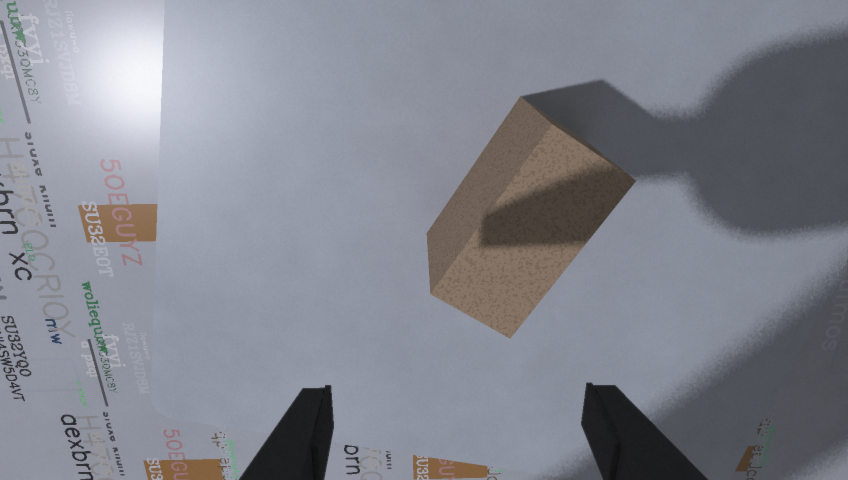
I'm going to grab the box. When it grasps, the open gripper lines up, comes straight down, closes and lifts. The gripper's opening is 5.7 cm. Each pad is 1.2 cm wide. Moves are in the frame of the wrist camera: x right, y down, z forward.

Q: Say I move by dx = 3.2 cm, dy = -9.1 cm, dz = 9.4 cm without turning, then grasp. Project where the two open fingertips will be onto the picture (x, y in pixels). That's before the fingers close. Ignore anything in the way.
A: (452, 102) and (597, 102)

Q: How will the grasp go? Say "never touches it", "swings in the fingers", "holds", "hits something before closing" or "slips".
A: slips

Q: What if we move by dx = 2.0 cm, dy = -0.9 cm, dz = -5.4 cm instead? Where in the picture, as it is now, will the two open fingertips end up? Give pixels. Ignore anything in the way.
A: (419, 457) and (845, 452)

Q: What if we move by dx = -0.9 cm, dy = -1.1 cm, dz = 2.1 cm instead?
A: (310, 339) and (527, 337)

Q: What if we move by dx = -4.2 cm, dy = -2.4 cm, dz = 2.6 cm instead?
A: (192, 291) and (401, 289)

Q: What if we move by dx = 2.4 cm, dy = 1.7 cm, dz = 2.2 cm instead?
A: (438, 444) and (652, 441)
